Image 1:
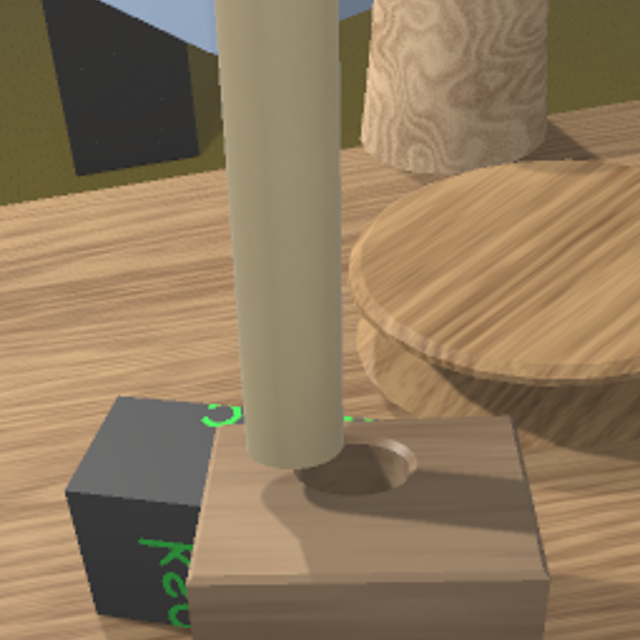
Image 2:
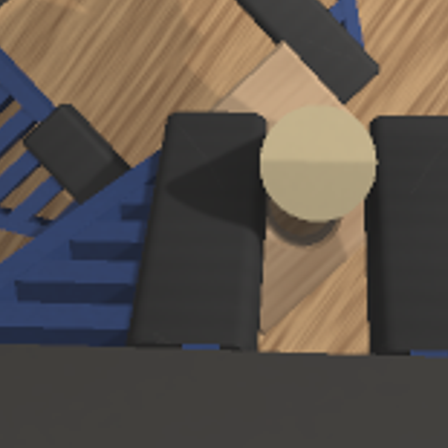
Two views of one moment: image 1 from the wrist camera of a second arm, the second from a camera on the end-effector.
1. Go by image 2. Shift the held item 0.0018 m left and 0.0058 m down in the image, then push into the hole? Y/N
Yes. It's already straight, so go ahead.
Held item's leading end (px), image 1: (294, 445)
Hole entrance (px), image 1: (354, 464)
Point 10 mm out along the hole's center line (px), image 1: (354, 359)
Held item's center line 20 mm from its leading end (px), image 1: (285, 207)
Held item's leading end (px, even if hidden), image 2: (314, 166)
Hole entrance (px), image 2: (300, 209)
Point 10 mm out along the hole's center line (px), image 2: (300, 212)
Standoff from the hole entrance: 0.0037 m
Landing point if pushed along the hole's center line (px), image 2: (314, 166)
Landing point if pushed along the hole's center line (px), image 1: (296, 482)
